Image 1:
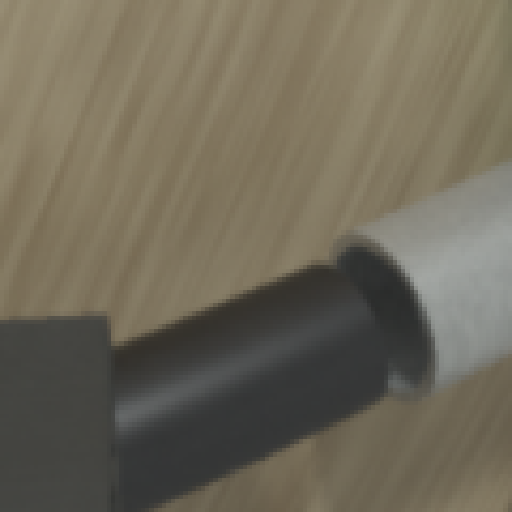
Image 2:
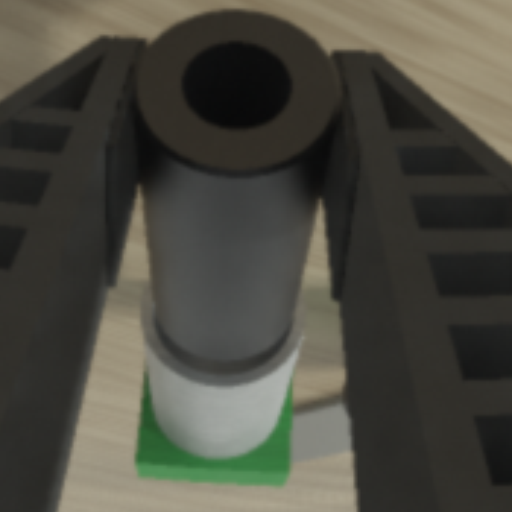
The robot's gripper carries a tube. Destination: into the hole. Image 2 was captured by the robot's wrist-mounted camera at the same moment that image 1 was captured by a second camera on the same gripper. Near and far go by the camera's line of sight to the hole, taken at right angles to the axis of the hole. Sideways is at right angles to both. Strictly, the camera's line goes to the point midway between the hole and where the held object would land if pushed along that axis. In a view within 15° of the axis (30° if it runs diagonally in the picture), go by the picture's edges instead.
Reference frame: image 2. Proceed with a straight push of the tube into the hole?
Yes. It's lined up and straight, so push it straight in.
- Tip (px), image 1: [342, 334]
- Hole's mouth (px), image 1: [378, 319]
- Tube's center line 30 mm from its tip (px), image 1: [128, 429]
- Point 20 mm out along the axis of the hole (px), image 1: [243, 380]
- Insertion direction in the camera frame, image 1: [0.87, -0.25, 0.43]
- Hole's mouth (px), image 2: [223, 310]
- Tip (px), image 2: [224, 295]
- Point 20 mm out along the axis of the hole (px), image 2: [227, 251]
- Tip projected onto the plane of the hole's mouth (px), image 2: [223, 309]
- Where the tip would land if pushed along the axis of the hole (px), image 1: [378, 318]
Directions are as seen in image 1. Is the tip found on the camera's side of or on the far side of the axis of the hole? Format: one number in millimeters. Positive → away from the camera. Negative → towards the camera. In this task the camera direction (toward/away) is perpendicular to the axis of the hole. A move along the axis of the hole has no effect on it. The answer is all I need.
0.1
